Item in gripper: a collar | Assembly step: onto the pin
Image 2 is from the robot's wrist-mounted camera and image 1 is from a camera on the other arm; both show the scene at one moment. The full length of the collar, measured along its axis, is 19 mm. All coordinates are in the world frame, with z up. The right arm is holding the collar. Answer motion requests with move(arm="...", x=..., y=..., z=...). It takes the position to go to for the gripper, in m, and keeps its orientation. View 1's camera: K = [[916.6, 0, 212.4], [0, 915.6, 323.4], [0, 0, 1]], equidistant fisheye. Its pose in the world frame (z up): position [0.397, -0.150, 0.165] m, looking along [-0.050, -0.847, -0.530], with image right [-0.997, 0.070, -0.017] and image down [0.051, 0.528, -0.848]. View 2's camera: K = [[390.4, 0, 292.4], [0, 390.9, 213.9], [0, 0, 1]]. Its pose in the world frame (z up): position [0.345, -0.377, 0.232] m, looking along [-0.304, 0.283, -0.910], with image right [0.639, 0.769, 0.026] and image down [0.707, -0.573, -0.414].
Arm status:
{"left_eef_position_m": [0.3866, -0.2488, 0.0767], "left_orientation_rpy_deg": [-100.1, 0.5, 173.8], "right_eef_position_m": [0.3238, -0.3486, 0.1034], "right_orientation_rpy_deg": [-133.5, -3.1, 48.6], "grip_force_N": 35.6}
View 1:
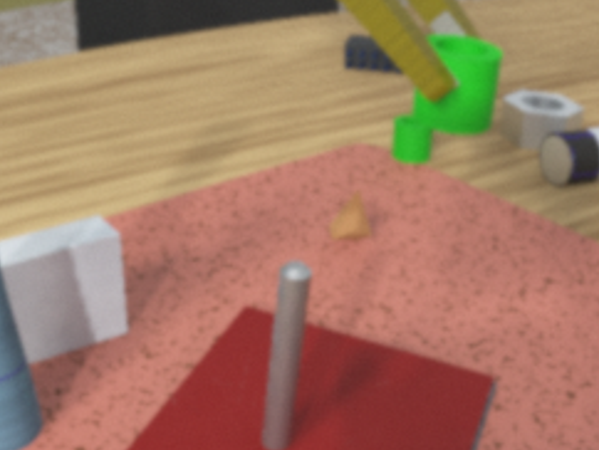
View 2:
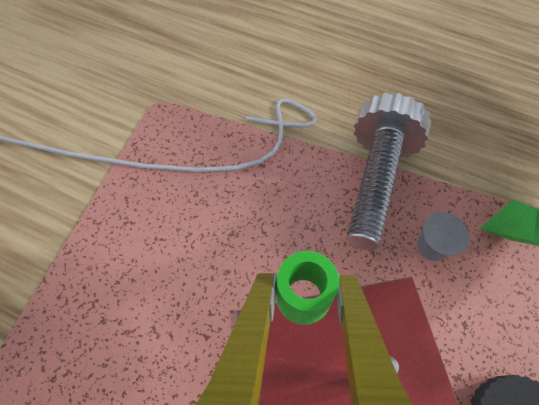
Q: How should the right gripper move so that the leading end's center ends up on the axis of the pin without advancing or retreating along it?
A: move(arm="right", x=0.3614, y=-0.3329, z=0.1052)

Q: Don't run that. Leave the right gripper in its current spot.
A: move(arm="right", x=0.3238, y=-0.3486, z=0.1034)

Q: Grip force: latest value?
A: 35.6 N
